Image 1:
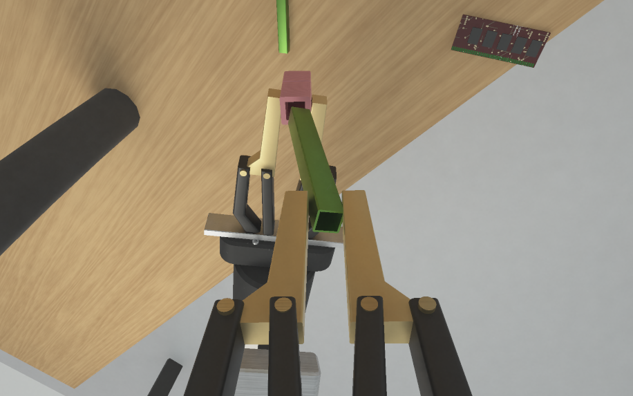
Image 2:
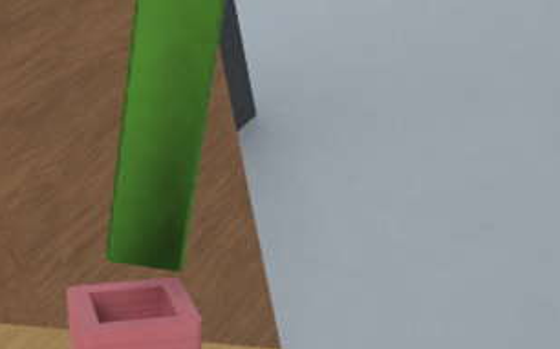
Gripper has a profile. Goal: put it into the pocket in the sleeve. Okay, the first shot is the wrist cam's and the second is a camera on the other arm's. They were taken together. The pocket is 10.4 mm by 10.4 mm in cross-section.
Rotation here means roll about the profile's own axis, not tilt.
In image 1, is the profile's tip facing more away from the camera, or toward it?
away

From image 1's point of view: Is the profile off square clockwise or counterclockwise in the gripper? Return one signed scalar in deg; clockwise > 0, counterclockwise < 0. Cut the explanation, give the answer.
14

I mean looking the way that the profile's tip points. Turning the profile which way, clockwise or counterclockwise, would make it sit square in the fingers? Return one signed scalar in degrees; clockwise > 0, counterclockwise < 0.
-14

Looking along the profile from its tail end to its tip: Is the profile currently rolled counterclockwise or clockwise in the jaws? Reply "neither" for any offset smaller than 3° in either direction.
clockwise

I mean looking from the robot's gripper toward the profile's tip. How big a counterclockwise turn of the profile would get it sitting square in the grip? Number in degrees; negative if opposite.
14
